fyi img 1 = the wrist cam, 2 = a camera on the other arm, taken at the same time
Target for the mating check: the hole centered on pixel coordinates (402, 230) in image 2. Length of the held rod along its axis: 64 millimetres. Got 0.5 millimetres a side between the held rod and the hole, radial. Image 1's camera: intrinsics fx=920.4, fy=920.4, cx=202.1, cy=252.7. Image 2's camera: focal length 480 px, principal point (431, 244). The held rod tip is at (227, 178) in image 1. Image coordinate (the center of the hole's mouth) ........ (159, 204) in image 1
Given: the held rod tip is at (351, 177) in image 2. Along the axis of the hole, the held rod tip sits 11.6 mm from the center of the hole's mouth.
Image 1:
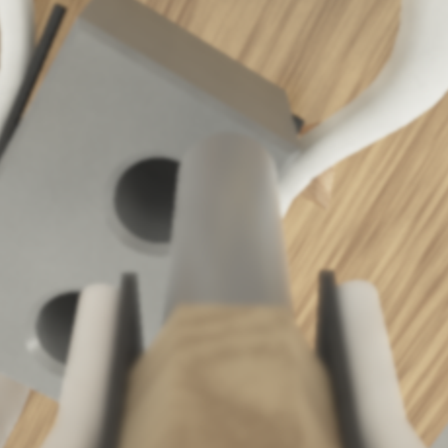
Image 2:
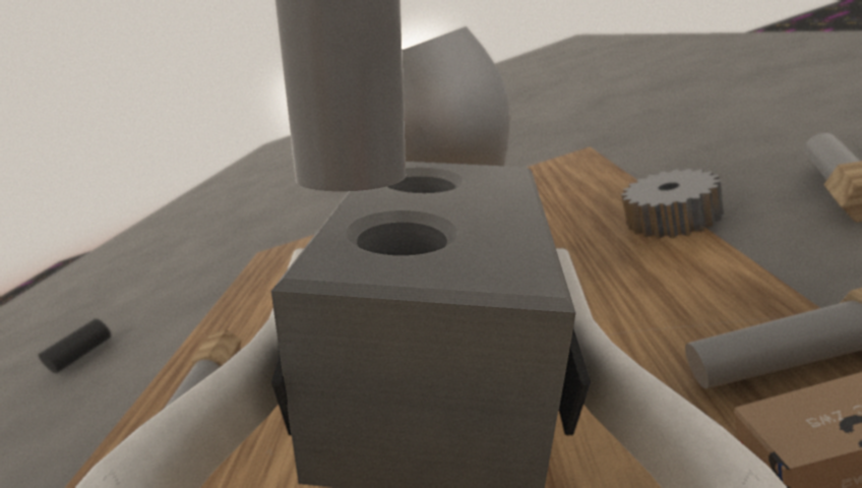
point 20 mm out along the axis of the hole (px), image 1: (149, 264)
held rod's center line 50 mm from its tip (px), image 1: (230, 436)
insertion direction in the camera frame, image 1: [0.02, -0.41, 0.91]
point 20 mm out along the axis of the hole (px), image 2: (401, 87)
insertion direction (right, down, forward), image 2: [-0.02, 0.90, 0.43]
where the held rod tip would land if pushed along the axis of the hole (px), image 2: (356, 266)
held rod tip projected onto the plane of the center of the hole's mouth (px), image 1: (226, 150)
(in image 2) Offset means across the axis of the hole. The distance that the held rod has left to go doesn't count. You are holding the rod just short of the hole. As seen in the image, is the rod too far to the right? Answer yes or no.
No
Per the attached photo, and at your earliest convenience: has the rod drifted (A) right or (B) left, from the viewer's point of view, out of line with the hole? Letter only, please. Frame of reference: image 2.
B
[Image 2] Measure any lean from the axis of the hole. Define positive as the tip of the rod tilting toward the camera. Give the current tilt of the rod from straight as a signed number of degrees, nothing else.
3.9
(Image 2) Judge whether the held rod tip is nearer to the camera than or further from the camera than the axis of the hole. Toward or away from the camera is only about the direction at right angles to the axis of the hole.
nearer
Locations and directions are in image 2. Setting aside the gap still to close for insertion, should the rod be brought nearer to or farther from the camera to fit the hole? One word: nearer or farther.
farther
